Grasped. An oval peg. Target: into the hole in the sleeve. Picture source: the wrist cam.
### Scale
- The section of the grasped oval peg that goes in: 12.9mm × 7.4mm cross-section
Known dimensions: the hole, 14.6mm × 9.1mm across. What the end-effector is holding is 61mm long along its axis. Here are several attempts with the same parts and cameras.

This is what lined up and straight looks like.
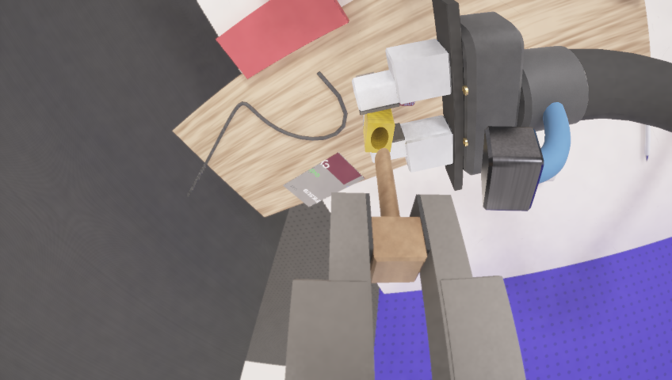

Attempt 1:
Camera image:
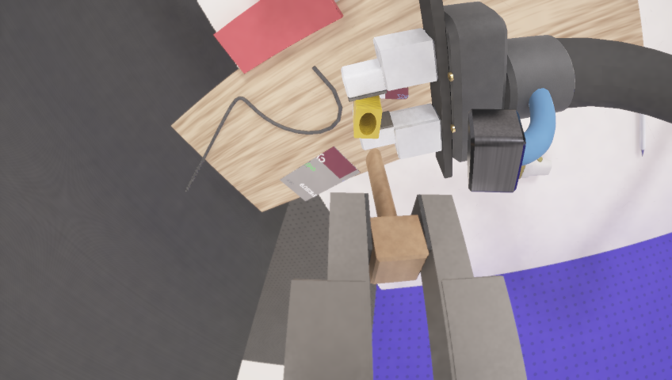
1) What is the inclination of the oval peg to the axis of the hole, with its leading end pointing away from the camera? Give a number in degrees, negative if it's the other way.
0
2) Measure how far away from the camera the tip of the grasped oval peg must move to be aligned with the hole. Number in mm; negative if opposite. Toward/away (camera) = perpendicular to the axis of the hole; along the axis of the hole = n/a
-3
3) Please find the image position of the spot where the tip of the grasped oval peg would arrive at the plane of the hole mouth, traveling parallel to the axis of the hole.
[369, 128]

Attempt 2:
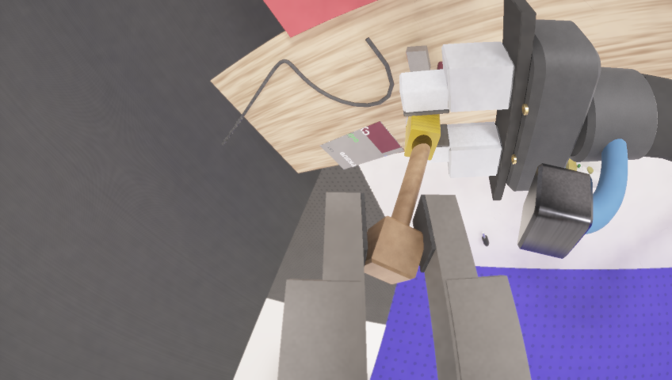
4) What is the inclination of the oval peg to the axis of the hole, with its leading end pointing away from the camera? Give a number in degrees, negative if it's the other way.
-2
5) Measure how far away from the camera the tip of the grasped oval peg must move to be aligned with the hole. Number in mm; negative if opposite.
-2
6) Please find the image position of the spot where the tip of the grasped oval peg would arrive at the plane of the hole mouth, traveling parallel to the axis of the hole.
[421, 148]

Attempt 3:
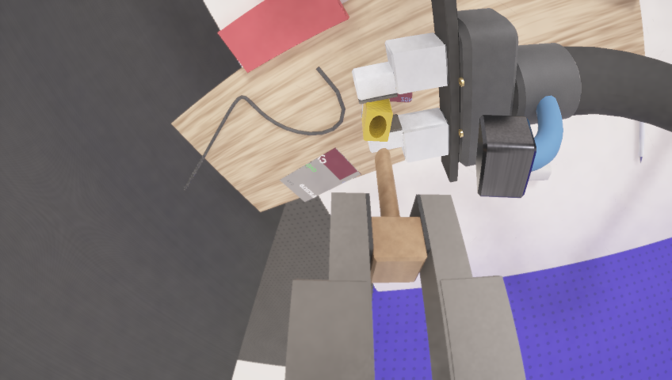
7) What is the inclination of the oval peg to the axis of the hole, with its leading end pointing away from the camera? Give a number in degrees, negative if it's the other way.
0
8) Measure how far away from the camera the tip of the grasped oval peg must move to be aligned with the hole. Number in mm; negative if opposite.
-2
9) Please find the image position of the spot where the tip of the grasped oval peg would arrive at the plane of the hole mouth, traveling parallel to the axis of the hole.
[378, 129]

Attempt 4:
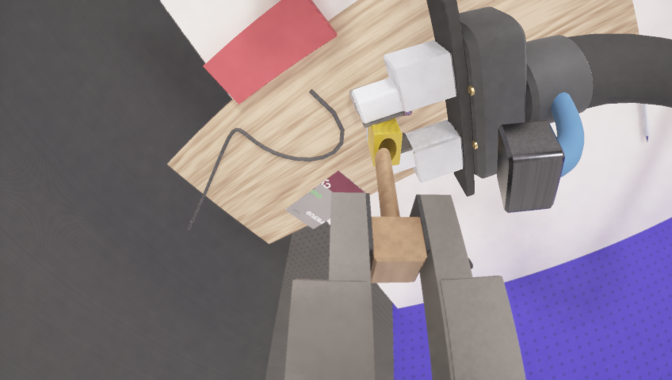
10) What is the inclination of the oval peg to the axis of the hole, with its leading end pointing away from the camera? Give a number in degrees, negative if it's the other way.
-2
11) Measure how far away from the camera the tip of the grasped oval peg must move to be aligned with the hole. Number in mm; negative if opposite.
0
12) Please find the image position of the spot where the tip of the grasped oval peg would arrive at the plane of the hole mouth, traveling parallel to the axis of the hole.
[381, 153]

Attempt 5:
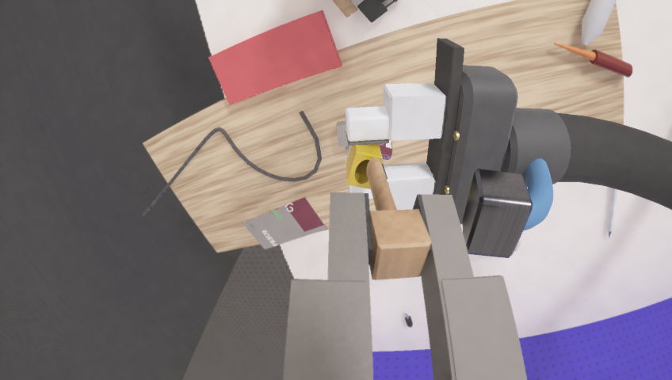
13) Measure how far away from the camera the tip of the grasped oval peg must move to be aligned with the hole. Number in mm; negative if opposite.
3
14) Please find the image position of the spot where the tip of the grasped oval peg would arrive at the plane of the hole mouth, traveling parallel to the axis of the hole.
[373, 165]

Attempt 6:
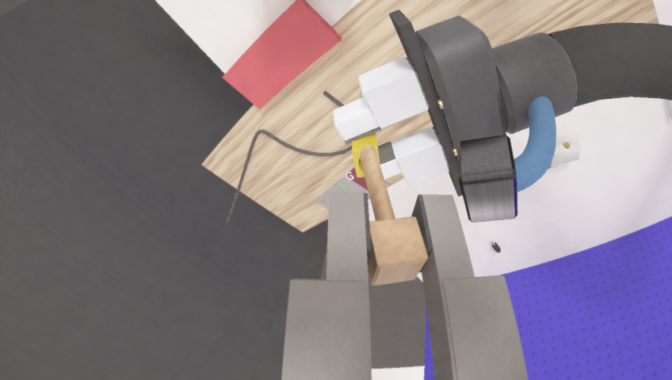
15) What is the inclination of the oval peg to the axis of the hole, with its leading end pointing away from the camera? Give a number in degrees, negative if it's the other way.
-6
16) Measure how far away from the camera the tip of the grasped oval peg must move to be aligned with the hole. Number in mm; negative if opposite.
18
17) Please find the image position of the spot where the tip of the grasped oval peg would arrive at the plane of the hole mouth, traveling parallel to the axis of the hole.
[365, 136]
